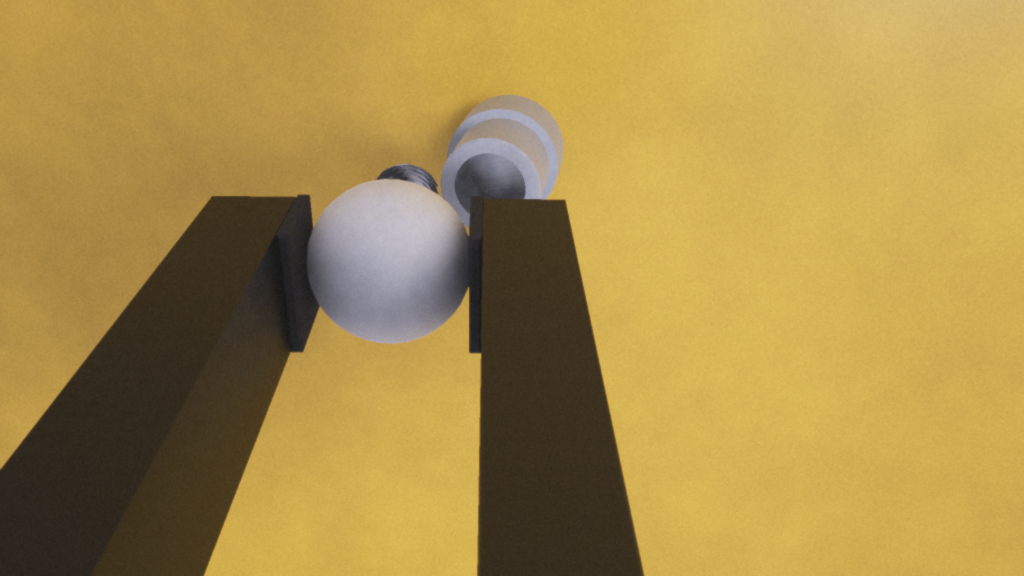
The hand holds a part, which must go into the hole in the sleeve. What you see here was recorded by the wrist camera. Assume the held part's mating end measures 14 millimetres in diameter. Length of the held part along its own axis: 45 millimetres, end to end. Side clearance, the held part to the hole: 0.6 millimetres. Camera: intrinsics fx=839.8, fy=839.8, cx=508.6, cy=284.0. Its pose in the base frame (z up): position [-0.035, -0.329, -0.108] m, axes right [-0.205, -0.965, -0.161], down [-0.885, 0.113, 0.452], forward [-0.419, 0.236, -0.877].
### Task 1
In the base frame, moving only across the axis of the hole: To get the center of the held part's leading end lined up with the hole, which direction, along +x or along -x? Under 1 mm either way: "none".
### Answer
-x
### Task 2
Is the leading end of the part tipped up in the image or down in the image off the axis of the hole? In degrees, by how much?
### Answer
1° up
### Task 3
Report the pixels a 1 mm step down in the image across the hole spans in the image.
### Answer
4.5
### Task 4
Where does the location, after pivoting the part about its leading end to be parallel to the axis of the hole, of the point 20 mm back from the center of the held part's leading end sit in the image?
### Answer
[377, 233]
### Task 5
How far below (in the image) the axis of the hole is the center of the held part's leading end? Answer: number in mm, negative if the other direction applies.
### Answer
-0.9
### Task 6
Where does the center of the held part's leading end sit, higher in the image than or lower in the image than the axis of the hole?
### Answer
higher
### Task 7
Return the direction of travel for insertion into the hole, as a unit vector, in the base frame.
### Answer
[0.00, 0.00, -1.00]
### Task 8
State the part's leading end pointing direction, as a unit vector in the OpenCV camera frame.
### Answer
[-0.02, -0.47, 0.88]
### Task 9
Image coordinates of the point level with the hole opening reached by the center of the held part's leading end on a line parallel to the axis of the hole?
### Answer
[417, 179]
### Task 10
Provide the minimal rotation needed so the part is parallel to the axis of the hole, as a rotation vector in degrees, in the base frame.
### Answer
[-10, 3, 0]
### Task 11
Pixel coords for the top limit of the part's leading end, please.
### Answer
[404, 162]
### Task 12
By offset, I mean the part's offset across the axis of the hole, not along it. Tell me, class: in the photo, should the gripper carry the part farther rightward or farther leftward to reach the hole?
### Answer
It should carry it farther rightward.
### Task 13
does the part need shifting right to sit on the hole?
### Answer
yes
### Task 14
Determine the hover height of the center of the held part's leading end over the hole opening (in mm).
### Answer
8.6
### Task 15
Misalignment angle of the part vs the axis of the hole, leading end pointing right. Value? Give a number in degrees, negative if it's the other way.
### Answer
-10
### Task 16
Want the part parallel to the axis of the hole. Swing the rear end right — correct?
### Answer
no
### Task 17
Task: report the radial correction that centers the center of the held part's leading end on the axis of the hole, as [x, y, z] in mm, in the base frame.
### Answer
[-4.2, -15.1, 0.0]
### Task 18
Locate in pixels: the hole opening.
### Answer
[489, 188]
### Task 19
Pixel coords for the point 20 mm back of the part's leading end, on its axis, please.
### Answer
[396, 235]
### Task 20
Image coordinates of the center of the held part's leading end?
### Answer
[406, 194]
